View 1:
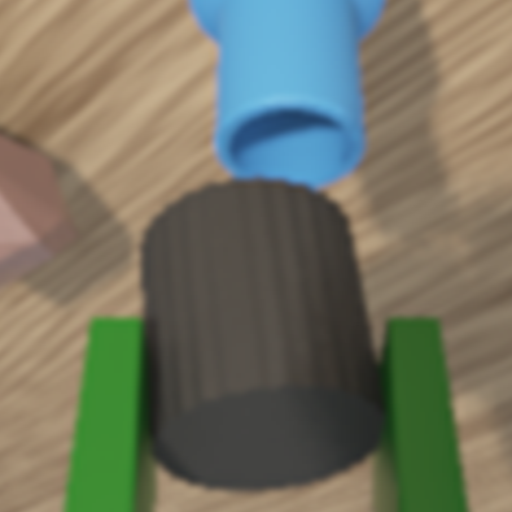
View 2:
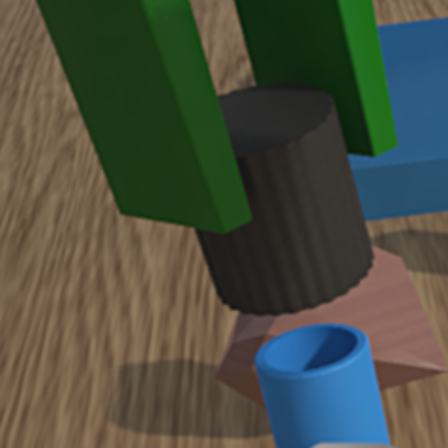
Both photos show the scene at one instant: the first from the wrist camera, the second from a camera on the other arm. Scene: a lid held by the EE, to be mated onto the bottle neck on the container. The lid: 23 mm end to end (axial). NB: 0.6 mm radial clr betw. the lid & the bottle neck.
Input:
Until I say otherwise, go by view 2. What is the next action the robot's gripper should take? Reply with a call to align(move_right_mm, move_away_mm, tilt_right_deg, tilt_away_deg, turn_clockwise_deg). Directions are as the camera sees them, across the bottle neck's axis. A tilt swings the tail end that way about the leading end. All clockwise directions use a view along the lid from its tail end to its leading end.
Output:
align(-0.3, -7.0, 3, 6, 0)
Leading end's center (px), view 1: (246,244)
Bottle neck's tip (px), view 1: (290,148)
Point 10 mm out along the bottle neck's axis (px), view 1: (291,226)
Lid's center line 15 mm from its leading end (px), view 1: (261,368)
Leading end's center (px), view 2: (295,272)
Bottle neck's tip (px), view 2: (311,348)
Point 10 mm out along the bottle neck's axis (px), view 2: (295,283)
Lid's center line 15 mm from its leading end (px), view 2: (266,176)
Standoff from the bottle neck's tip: 8.5 mm
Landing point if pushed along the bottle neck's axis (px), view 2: (308,326)
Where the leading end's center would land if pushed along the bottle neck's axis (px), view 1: (246,179)
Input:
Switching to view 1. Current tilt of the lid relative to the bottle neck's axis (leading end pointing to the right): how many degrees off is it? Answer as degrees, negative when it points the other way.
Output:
-6
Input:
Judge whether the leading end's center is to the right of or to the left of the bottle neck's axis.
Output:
Left
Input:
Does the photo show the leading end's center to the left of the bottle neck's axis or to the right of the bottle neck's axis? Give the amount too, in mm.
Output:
Left, 4.6 mm
